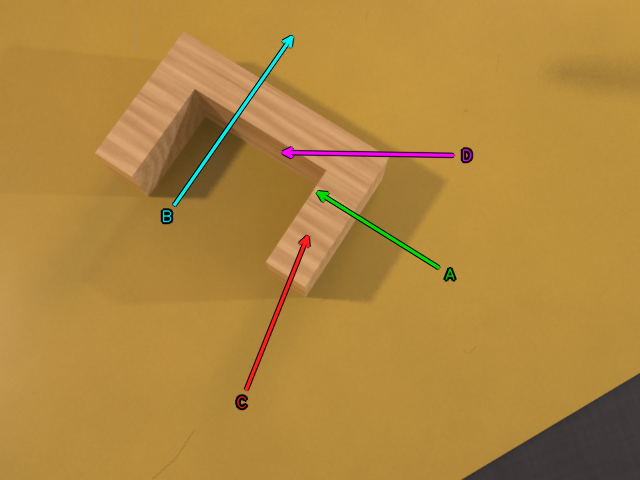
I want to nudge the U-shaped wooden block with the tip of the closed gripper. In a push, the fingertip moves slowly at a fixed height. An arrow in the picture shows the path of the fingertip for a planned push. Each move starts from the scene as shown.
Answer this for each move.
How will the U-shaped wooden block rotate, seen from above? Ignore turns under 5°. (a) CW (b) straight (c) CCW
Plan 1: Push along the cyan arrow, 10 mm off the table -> a
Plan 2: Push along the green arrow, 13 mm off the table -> b
